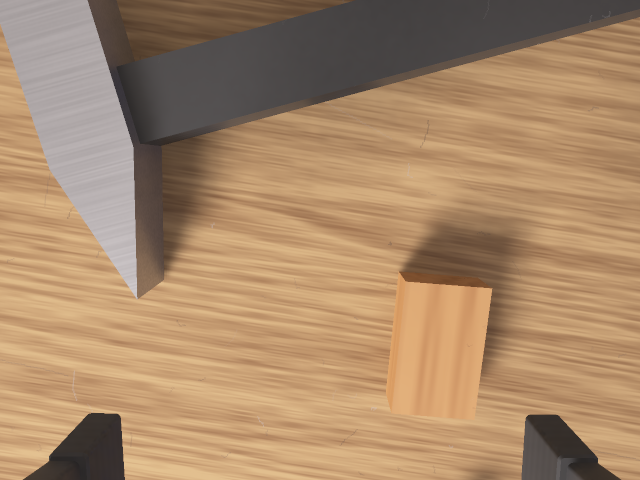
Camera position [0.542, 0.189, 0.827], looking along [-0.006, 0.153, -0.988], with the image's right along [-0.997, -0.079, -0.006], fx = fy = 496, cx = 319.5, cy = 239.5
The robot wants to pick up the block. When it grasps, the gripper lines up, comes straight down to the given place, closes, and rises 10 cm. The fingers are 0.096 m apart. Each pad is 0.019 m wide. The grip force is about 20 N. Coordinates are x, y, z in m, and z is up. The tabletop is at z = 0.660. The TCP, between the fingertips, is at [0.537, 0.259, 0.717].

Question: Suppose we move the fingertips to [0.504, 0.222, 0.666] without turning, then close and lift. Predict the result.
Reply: It's held firmly, and lifts cleanly.

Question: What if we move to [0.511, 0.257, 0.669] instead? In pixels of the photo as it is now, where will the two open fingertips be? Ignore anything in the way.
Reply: [255, 374] and [541, 375]

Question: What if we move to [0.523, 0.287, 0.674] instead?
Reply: [214, 462] and [500, 463]

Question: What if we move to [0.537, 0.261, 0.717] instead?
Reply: [123, 464] and [520, 465]

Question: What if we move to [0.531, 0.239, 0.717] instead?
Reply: [148, 382] and [558, 383]

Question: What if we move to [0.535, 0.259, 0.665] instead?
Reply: [188, 367] and [466, 368]

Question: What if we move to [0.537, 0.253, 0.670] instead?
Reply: [180, 358] and [468, 358]
